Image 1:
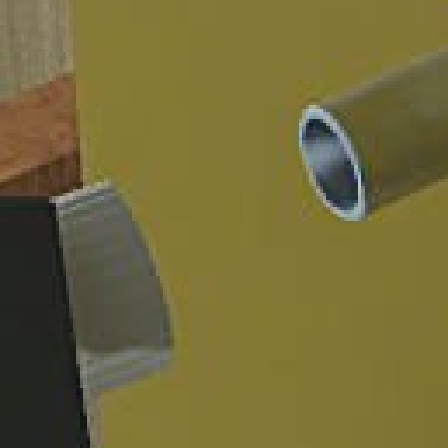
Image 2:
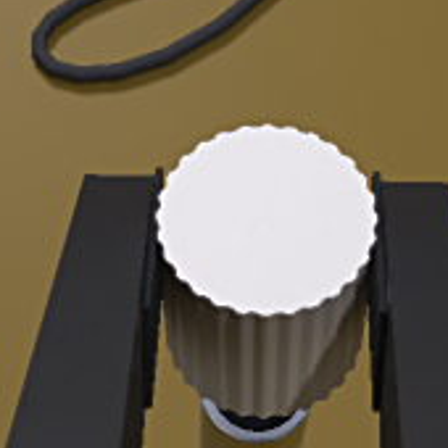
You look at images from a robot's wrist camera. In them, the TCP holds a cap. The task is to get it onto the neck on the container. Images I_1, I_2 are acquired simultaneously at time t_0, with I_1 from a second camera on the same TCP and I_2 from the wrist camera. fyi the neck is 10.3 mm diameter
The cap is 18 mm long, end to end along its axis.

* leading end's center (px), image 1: (134, 275)
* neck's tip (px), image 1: (330, 165)
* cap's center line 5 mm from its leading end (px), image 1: (78, 296)
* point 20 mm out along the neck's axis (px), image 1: (122, 259)
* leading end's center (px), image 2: (264, 327)
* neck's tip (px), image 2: (257, 387)
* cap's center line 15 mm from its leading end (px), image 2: (266, 235)
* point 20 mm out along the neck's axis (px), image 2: (267, 307)
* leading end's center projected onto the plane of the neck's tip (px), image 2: (254, 404)
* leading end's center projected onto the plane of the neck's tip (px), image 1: (340, 181)
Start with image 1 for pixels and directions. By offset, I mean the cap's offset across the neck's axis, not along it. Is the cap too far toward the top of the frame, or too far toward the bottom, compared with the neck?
Too far toward the bottom
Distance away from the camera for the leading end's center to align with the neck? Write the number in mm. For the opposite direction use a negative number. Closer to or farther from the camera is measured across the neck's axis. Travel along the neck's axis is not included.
+0.5
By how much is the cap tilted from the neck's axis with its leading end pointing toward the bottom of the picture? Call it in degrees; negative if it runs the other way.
+5
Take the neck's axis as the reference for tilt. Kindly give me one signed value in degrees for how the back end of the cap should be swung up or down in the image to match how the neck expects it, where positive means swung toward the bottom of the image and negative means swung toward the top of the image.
+5°
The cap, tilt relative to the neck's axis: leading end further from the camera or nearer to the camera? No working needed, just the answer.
nearer
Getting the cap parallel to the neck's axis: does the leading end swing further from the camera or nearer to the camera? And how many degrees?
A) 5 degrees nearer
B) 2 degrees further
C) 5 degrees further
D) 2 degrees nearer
C
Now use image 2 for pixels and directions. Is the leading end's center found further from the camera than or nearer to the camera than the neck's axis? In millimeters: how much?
nearer, 1.7 mm
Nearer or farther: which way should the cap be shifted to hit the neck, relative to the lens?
Farther
